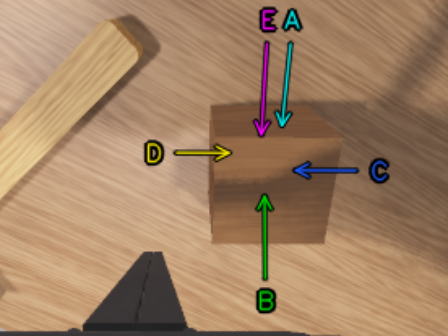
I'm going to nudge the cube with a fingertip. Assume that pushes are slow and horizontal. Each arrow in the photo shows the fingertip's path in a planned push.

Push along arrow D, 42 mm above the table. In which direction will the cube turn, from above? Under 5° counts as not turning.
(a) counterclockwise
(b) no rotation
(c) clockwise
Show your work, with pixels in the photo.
The push goes from [176, 152] to [228, 152].
In the photo, it goes mostly right.
The center of mass is at [263, 170]. Projected to the push's height, it's at [267, 178].
The push's line passes above the center of mass.
Pushing right, above the center of mass, turns it clockwise.
Answer: c
